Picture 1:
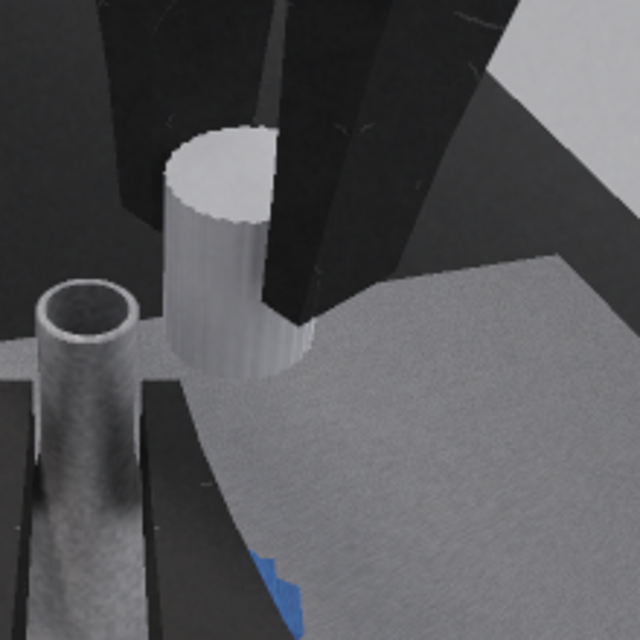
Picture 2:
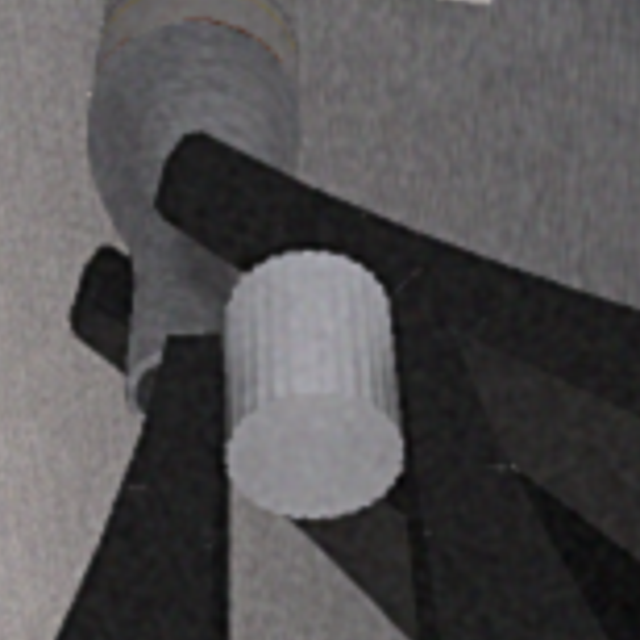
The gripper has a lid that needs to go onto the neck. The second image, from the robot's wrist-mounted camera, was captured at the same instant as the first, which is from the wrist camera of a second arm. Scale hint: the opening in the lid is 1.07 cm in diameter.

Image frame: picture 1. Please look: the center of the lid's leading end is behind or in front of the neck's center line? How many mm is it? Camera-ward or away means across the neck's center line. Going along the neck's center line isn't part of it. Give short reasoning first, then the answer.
Picture 1: leading end at [237, 328], neck at [87, 308]
Picture 2: leading end at [307, 316], neck at [180, 395]
Let g be the gap along the axis, d the offset away from picture 1's camera, and s the offset to the right in picture 1
s ≈ 14.9 mm
In picture 1 it looks -1.9 mm out along the axis: 0.78 g + 0.62 d - 0.05 s = -1.9
In picture 2 it looks -7.6 mm out along the axis: 0.63 g - 0.45 d - 0.63 s = -7.6
Solving: g = 0.8 mm, d = -2.9 mm
Answer: In front, 2.9 mm

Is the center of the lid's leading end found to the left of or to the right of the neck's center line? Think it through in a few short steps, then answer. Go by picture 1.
Leading end at [237, 328], neck at [87, 308]
Gap along the axis ≈ 0.8 mm
Pushed straight on, it lands at [236, 334]
Its miss has a component of 150.8 px to the right
Scale that way ≈ 10.14 px/mm
Offset = 150.8 / 10.14 = 14.9 mm
Answer: Right
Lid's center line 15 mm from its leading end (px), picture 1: [247, 198]
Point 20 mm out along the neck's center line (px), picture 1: [87, 126]
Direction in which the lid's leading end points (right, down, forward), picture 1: [0.05, 0.68, 0.73]
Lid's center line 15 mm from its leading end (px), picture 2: [313, 434]
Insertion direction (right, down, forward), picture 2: [-0.03, -0.63, 0.77]
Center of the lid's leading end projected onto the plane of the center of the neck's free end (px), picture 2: [307, 310]
